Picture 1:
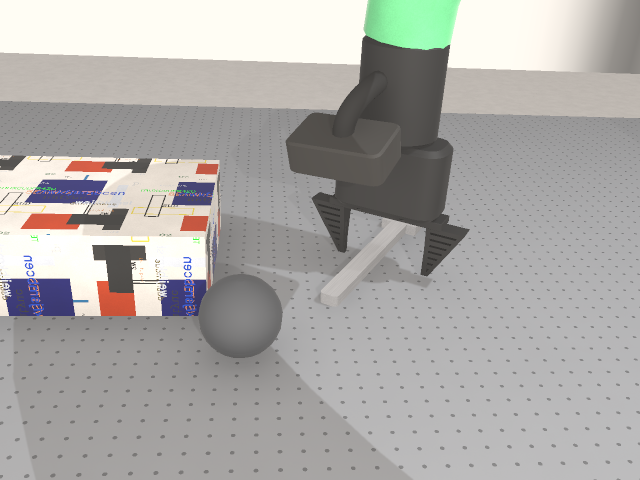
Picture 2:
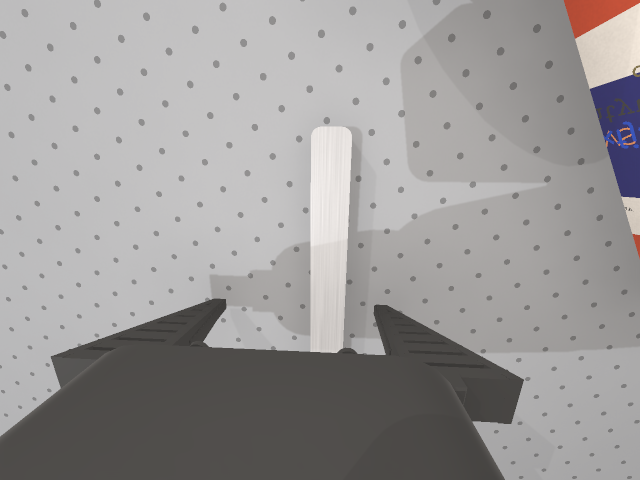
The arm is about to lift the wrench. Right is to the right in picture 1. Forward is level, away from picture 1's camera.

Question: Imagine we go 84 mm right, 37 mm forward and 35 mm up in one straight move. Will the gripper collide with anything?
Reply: No
